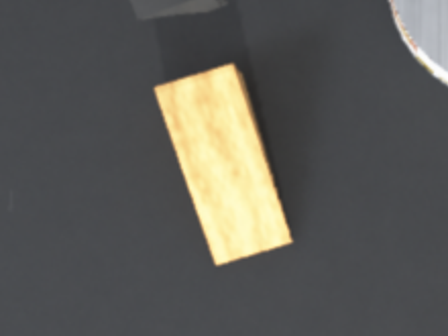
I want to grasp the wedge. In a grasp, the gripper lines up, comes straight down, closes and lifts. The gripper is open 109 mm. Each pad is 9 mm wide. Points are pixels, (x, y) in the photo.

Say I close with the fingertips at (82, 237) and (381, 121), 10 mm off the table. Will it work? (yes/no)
yes
